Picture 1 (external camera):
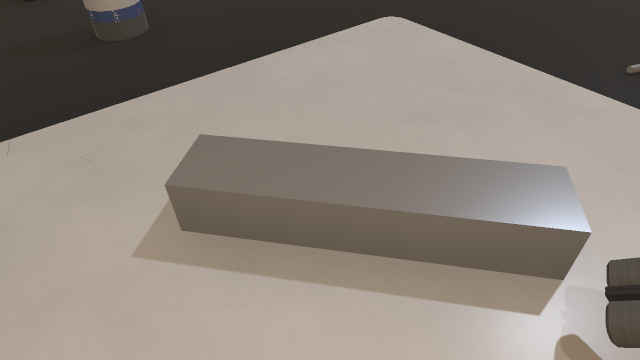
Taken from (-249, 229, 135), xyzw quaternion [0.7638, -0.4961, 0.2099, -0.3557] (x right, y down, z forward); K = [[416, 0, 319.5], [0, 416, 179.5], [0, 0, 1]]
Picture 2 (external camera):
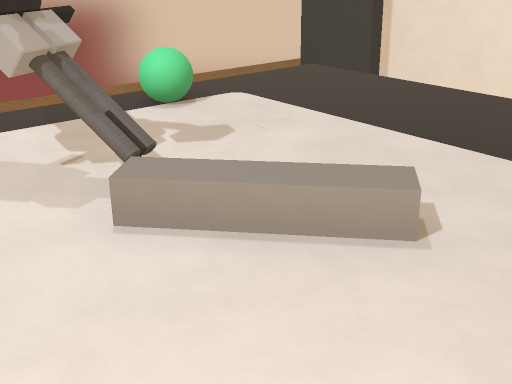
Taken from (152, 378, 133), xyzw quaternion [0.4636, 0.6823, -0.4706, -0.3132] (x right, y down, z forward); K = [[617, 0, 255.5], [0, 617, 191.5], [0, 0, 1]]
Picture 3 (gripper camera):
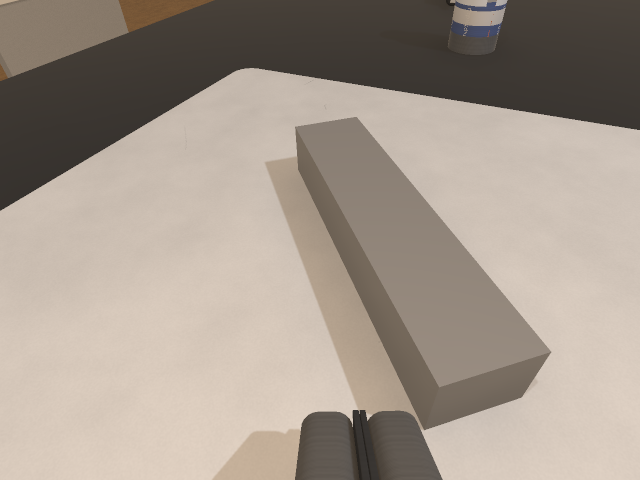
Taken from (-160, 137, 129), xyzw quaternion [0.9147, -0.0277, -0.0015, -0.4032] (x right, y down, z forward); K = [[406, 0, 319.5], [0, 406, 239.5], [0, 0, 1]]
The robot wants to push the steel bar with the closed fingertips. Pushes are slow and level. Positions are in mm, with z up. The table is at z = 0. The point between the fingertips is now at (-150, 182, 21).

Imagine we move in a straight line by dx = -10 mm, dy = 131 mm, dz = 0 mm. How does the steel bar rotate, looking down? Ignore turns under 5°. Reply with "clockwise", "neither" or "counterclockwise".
neither

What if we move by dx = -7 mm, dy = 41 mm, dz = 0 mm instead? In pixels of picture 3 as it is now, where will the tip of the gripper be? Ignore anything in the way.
(322, 302)

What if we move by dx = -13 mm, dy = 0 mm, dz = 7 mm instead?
(308, 418)
